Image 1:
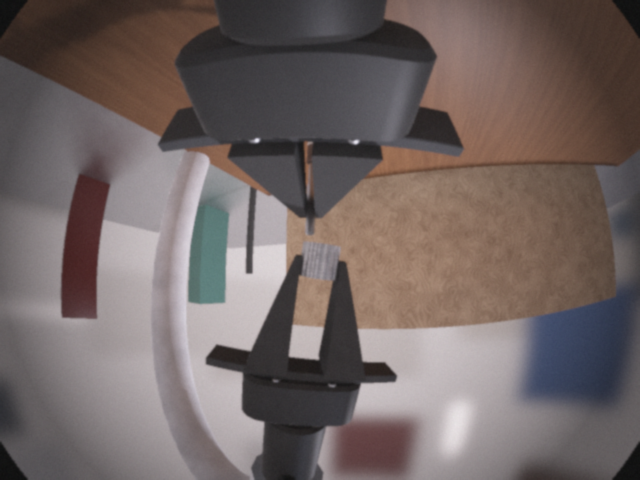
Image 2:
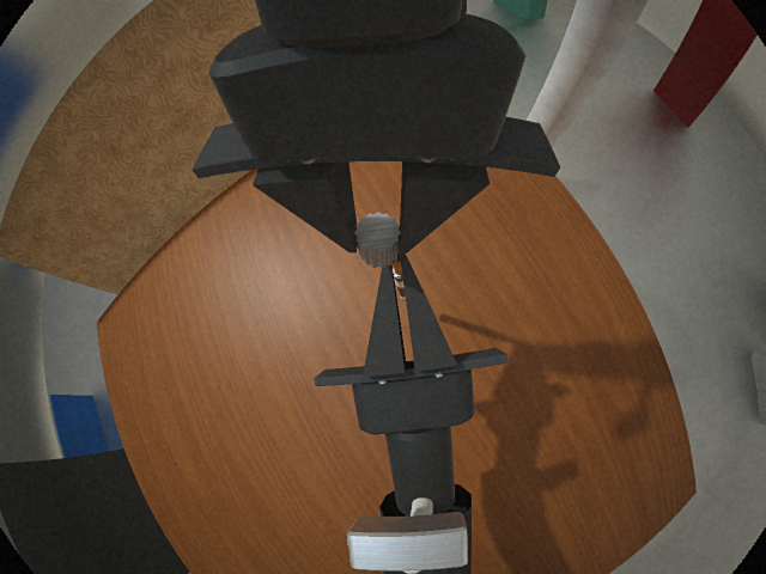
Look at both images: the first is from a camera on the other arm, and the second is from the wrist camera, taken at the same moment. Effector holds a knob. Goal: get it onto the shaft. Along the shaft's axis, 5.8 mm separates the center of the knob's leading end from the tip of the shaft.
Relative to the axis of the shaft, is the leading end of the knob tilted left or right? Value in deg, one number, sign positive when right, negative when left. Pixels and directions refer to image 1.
6
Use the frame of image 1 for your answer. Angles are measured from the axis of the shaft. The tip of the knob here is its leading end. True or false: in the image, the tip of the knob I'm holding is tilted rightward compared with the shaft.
True
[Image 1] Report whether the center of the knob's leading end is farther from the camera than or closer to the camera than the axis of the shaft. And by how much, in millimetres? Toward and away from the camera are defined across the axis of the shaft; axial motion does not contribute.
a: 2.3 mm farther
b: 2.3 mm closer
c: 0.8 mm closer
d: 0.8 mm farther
b
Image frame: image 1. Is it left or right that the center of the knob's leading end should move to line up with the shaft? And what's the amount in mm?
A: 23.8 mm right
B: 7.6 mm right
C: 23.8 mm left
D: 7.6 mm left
D
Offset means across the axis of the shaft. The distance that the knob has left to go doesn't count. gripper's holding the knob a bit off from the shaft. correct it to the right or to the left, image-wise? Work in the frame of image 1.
to the left
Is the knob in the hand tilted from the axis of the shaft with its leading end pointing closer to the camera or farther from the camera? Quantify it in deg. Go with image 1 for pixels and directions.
7° closer
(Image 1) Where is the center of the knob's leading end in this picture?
x=322, y=244
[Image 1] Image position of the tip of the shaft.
x=309, y=235
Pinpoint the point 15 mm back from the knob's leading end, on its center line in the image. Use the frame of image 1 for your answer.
x=318, y=269
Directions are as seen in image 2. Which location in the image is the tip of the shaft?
x=392, y=247
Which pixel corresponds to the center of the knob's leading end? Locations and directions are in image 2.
x=378, y=249
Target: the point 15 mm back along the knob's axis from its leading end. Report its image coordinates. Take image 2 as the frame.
x=377, y=235
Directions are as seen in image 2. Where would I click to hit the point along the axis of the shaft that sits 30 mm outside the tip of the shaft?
x=387, y=225
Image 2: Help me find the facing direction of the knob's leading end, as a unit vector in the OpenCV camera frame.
[0.02, 0.34, 0.94]
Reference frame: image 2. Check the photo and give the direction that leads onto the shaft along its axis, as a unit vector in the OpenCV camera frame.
[0.12, 0.22, 0.97]
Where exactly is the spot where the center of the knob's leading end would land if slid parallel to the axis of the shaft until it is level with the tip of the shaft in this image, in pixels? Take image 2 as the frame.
x=380, y=253
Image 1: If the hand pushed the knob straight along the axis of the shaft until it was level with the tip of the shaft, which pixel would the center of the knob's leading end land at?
x=322, y=235
